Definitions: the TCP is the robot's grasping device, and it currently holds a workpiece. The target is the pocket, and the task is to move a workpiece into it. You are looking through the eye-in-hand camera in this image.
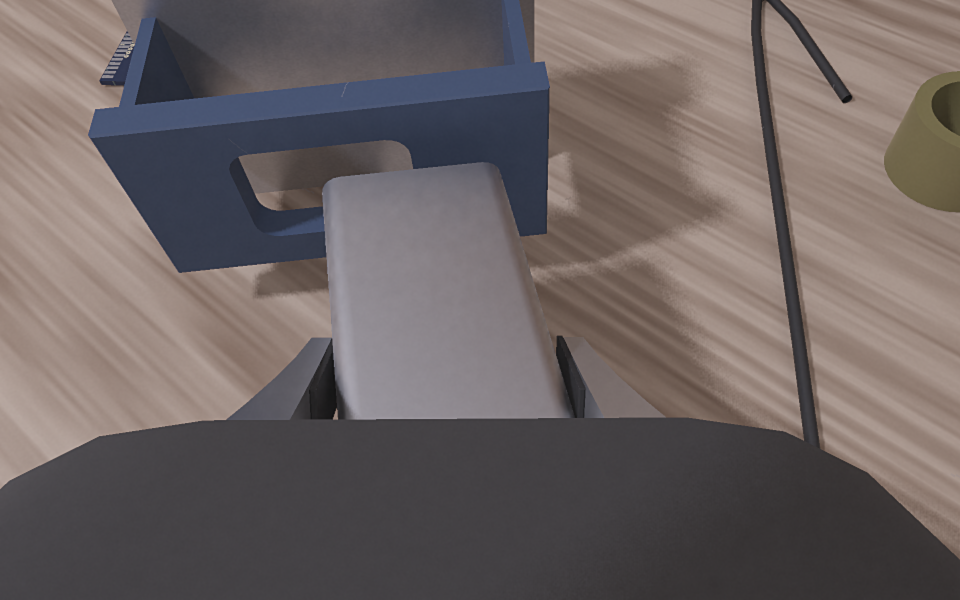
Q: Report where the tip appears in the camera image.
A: (414, 214)

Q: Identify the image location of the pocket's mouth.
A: (329, 191)

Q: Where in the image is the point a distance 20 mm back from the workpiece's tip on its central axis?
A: (428, 292)

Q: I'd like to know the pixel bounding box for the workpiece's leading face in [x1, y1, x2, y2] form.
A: [319, 159, 501, 265]

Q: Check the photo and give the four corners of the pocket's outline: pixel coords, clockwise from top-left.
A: (222, 157), (407, 137), (423, 220), (261, 238)

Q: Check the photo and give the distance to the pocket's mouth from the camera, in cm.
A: 15.7 cm

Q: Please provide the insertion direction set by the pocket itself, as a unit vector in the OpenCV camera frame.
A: [-0.09, -0.82, 0.56]

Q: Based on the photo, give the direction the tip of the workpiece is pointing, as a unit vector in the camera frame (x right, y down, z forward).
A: [-0.18, -0.75, 0.64]

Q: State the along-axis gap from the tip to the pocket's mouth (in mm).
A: 9.7

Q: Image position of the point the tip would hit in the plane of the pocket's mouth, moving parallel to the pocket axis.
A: (412, 177)

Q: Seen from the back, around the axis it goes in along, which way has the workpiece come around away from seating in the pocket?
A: Clockwise

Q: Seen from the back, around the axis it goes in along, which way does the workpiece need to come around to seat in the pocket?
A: Counterclockwise

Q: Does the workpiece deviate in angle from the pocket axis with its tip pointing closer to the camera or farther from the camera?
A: farther

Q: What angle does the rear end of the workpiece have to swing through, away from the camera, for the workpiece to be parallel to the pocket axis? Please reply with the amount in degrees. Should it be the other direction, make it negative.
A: +7.0

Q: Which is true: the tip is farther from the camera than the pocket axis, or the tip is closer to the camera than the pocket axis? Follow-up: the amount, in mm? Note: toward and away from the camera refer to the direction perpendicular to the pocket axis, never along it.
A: 4.2 mm closer

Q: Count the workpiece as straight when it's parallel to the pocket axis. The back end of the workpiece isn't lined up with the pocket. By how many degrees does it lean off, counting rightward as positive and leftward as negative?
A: +4.6°

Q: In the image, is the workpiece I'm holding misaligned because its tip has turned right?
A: No

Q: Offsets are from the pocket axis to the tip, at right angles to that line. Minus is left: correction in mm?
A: -16.4 mm

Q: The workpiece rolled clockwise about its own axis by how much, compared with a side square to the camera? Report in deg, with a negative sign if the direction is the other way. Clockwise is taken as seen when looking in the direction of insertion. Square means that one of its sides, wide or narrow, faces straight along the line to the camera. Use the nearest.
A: +4.9

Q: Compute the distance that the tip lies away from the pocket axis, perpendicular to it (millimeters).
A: 17.0
